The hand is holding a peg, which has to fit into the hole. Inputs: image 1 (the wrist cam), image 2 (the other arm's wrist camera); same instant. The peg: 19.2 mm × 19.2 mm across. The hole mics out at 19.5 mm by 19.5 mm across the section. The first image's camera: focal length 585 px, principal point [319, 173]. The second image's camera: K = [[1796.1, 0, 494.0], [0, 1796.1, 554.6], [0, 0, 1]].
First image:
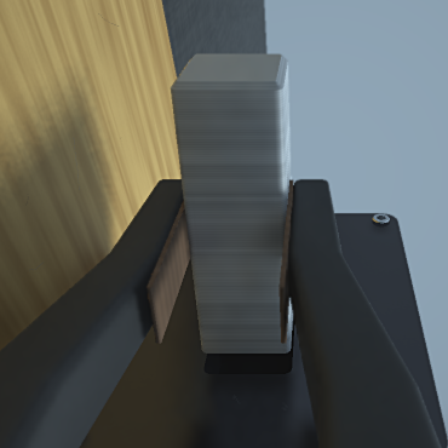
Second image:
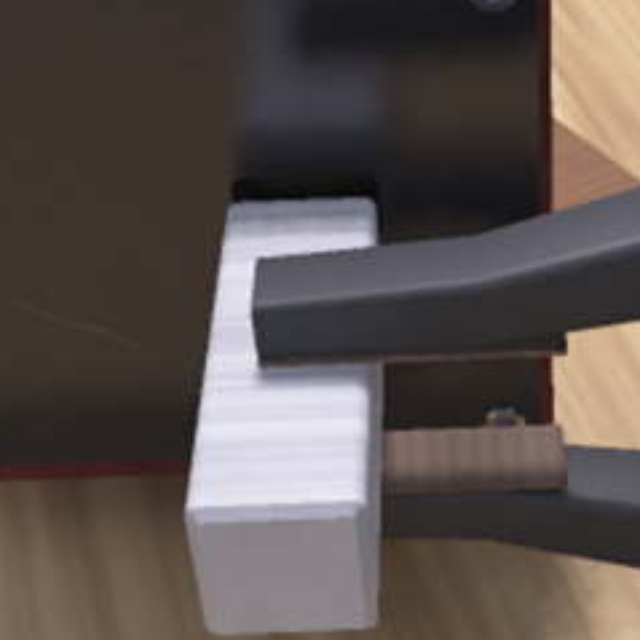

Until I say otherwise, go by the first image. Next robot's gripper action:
It's lined up and straight, so push it straight in.
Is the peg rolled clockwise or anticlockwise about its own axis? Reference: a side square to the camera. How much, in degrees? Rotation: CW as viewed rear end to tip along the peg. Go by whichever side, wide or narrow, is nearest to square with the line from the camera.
9° clockwise
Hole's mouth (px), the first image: [251, 342]
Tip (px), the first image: [250, 326]
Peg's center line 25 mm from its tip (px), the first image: [244, 234]
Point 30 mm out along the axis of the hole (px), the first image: [244, 233]
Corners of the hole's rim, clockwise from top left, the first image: [216, 314], [295, 314], [291, 374], [202, 374]
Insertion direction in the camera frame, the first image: [0.00, 0.89, 0.45]
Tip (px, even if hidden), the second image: [308, 257]
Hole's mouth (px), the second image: [310, 238]
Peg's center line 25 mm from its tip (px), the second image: [299, 372]
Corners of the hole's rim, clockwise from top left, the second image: [229, 178], [377, 172], [387, 295], [246, 300]
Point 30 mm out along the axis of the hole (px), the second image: [299, 374]
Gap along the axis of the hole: 5 mm
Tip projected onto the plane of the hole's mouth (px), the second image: [309, 238]
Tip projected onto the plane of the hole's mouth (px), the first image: [251, 342]
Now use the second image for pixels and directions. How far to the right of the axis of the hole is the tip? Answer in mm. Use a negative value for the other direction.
0
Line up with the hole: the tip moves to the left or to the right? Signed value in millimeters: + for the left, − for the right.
0
